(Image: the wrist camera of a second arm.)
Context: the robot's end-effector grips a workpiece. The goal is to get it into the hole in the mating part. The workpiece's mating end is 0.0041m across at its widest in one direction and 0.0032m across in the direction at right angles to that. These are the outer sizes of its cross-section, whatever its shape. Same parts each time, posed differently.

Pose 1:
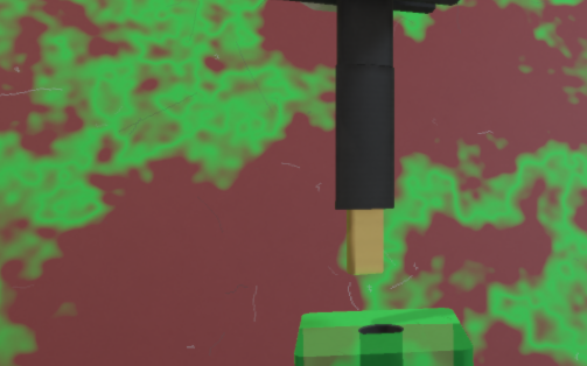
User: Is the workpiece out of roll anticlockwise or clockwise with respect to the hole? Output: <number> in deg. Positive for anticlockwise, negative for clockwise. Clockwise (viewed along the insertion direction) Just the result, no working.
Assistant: +22.2
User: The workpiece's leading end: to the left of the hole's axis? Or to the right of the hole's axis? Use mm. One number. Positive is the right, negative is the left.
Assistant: -1.6
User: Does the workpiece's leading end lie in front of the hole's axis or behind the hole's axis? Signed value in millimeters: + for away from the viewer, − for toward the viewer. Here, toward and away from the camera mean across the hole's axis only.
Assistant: +2.0
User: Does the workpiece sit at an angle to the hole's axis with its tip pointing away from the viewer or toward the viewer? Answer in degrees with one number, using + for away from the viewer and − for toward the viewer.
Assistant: -3.0

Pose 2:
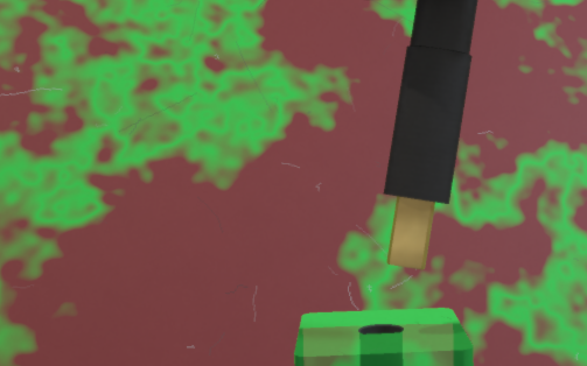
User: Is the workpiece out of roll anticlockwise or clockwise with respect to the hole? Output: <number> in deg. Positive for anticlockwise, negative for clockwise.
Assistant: -8.2
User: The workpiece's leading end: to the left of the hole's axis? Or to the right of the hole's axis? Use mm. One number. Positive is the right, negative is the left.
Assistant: +2.8
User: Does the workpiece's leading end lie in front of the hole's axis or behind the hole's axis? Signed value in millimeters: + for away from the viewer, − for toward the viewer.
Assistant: -3.1
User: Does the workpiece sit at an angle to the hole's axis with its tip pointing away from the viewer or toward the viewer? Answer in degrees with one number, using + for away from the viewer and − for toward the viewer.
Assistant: -4.5

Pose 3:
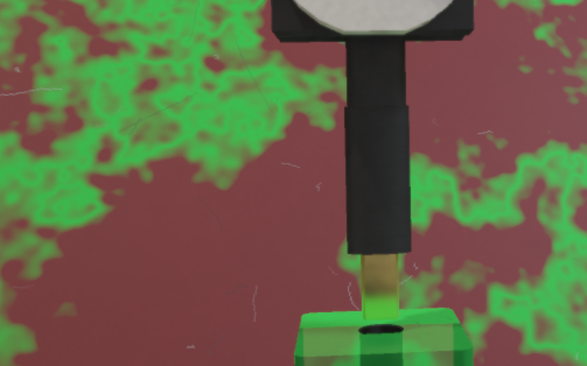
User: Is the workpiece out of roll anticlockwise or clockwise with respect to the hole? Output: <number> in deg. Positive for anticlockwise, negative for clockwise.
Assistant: 0.0
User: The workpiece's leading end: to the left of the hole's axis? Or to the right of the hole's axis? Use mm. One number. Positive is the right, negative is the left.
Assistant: 0.0
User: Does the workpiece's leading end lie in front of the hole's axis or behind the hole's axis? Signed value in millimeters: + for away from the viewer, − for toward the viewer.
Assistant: 0.0
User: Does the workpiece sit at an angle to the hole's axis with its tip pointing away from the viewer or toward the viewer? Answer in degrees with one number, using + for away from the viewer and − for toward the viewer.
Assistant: 0.0

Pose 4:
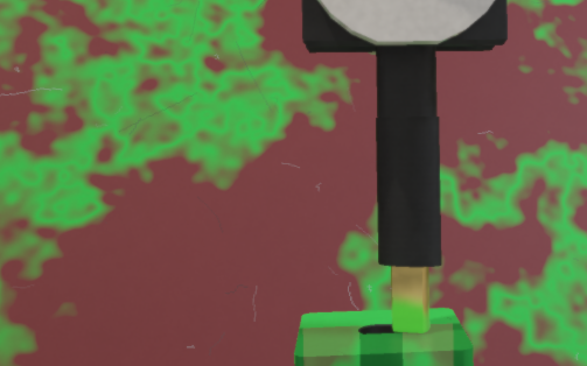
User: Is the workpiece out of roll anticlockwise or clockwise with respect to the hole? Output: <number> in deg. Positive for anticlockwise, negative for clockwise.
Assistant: -20.3
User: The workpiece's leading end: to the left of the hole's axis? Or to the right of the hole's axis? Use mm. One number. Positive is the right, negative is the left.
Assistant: +3.3
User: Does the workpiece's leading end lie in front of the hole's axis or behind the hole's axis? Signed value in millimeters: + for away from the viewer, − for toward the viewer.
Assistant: -0.9
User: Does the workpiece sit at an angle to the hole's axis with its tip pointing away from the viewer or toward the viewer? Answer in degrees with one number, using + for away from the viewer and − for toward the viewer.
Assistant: 0.0

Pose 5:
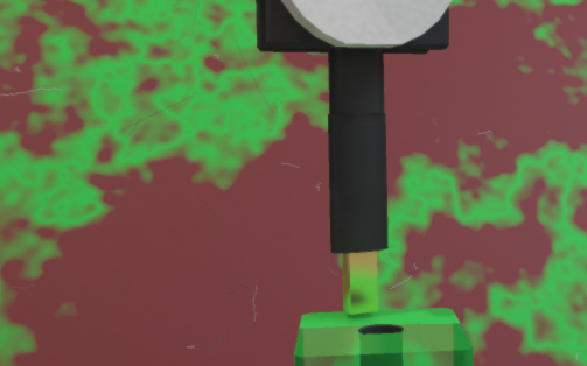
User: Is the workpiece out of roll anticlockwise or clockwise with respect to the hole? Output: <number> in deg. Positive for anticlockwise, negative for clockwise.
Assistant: +18.9
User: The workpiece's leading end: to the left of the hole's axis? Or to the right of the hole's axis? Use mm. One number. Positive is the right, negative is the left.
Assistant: -2.2
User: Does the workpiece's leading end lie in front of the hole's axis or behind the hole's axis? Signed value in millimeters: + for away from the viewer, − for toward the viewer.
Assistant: +6.3
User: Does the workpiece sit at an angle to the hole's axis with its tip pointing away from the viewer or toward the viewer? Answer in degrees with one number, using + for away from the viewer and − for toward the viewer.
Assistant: 0.0

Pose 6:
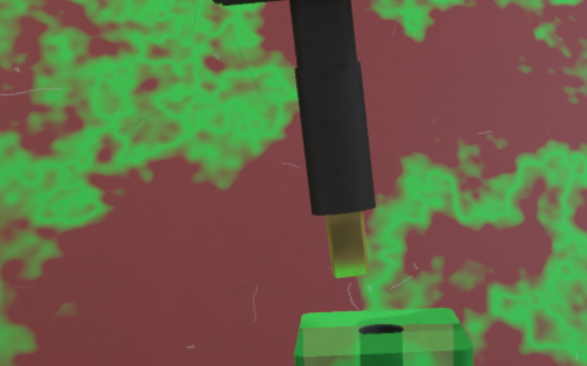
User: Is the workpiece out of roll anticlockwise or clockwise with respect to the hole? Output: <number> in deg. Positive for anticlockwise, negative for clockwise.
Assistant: +0.3
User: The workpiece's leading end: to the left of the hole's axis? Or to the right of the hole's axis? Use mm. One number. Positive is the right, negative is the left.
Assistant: -3.2
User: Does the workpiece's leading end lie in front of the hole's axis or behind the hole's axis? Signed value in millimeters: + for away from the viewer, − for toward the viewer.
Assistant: +1.3
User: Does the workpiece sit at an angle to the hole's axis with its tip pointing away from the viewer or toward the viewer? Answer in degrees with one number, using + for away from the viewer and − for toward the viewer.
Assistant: +6.2
